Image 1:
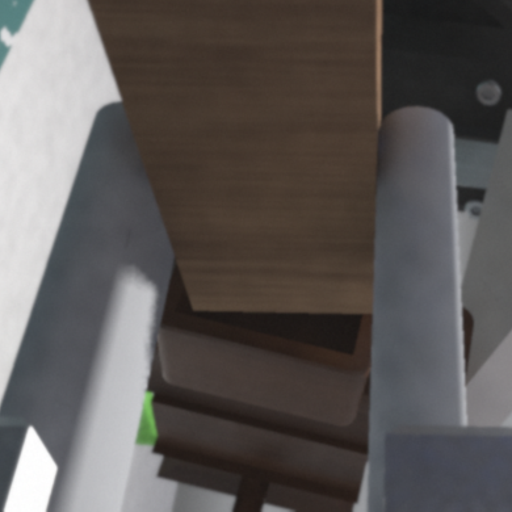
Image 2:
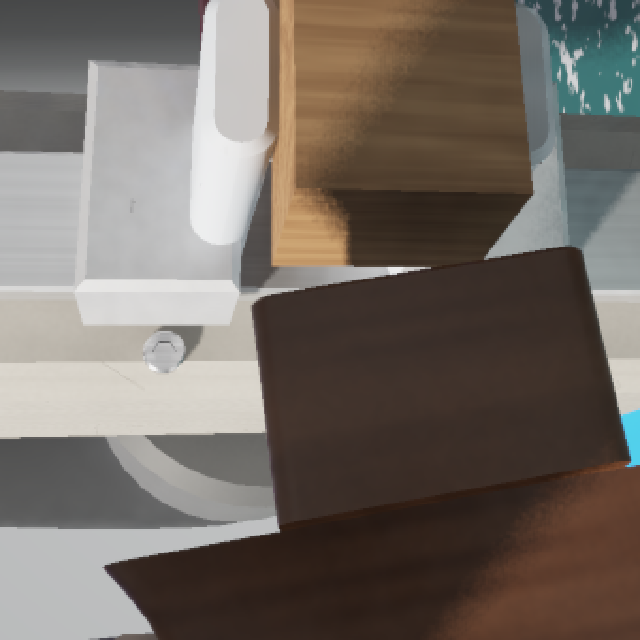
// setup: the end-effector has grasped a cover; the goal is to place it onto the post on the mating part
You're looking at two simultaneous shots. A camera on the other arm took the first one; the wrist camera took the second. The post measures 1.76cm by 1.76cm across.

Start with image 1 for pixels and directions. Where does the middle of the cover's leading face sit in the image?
x=287, y=255
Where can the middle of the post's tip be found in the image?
x=292, y=233
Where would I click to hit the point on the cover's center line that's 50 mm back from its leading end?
x=272, y=421
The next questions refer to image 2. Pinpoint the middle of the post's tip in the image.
x=394, y=232
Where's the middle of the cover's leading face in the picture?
x=415, y=311
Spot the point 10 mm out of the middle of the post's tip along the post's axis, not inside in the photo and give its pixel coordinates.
x=400, y=358
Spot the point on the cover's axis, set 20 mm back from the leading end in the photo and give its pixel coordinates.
x=464, y=592
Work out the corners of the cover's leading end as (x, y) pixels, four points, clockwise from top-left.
x=248, y=296, x=585, y=241, x=545, y=323, x=276, y=369
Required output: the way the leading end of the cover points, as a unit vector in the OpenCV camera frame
[-0.18, -0.90, 0.39]
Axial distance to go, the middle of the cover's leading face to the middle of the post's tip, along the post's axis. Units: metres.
0.0068 m
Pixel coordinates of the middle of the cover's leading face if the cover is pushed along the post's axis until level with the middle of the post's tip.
x=411, y=226
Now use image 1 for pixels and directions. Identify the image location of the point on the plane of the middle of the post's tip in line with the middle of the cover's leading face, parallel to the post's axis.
x=282, y=222
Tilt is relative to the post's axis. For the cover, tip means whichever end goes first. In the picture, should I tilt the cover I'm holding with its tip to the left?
Yes
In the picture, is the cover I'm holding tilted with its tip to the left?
No
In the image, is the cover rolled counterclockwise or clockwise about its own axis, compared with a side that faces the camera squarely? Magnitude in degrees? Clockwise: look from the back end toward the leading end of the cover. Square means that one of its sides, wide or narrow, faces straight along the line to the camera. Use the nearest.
Counterclockwise, 10 degrees
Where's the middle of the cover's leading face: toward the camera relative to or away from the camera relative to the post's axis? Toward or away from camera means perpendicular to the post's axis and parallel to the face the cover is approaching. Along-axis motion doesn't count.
Away
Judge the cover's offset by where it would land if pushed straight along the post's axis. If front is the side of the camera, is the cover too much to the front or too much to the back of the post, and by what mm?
Too much to the back, 1.5 mm.
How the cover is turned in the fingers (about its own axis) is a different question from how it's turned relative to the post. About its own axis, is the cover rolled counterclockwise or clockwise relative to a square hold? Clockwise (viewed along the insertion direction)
Clockwise
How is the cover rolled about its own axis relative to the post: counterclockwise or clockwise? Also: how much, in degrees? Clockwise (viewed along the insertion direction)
Counterclockwise, 10 degrees
